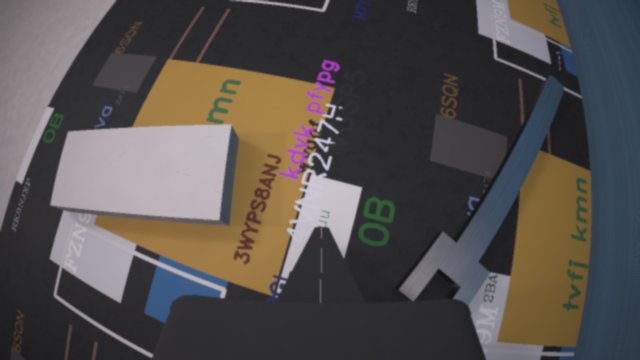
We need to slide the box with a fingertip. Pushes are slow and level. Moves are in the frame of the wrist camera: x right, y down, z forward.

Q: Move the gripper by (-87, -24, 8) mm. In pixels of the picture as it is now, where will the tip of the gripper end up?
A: (182, 186)

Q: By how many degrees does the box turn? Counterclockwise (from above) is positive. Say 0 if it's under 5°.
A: 0

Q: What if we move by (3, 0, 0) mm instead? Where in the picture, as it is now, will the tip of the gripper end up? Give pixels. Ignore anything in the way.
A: (327, 230)
